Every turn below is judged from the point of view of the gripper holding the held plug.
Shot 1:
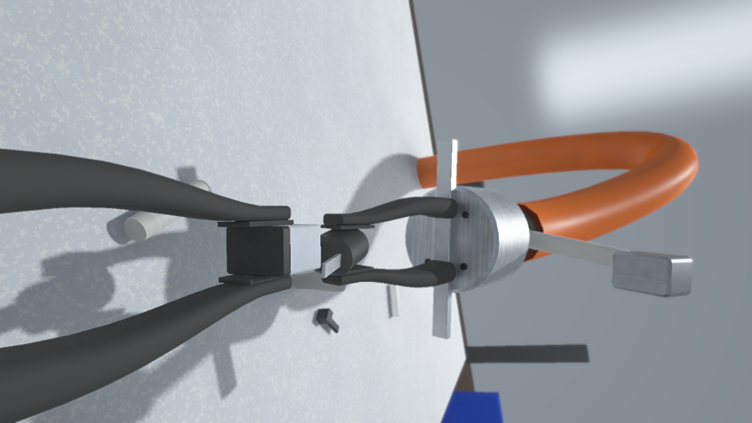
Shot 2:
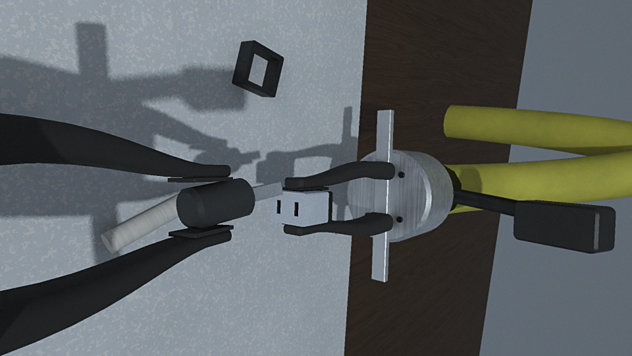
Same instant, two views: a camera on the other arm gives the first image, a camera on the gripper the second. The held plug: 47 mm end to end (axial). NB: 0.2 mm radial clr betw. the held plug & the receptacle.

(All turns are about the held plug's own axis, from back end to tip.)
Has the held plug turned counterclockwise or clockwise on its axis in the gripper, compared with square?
counterclockwise
